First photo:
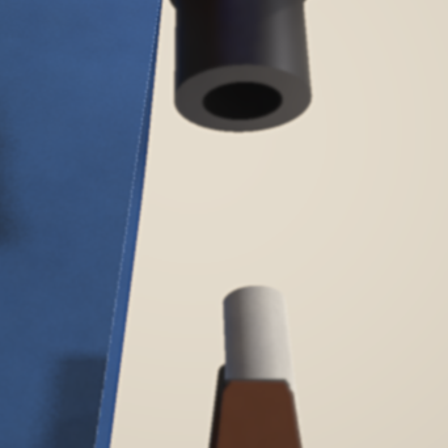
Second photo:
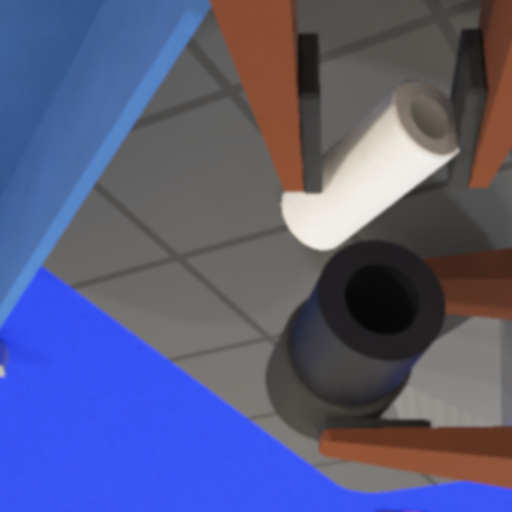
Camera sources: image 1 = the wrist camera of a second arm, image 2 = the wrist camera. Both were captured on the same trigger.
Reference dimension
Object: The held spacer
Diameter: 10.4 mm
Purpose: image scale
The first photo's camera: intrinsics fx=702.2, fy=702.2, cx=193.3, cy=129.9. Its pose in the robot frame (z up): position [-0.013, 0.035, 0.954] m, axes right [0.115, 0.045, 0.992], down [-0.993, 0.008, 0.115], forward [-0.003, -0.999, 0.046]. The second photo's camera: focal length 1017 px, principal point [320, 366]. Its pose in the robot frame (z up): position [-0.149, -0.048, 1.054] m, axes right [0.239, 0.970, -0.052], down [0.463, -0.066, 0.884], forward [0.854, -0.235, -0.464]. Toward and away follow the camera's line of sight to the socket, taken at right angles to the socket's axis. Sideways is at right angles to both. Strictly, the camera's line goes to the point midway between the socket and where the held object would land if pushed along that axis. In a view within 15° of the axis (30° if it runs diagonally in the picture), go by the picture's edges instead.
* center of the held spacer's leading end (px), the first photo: [253, 302]
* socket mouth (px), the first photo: [242, 101]
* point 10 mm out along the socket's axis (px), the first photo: [244, 158]
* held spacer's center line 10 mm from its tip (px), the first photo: [258, 359]
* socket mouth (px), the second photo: [382, 299]
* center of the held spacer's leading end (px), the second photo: [315, 214]
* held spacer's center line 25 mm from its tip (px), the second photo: [426, 120]
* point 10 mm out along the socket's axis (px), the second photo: [400, 271]
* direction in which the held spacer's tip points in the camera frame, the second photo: [-0.52, 0.32, 0.79]
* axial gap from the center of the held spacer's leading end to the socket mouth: 28 mm
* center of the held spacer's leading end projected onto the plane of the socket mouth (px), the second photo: [276, 301]
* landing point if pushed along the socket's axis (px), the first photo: [247, 149]

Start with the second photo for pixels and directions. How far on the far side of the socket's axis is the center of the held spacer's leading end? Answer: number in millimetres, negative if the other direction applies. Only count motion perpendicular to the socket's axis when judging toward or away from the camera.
-10

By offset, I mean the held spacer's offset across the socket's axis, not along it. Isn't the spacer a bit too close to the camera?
Yes

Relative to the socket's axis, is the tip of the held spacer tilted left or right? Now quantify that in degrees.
left, 17°

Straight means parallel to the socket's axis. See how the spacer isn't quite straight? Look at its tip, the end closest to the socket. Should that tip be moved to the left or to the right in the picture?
Right
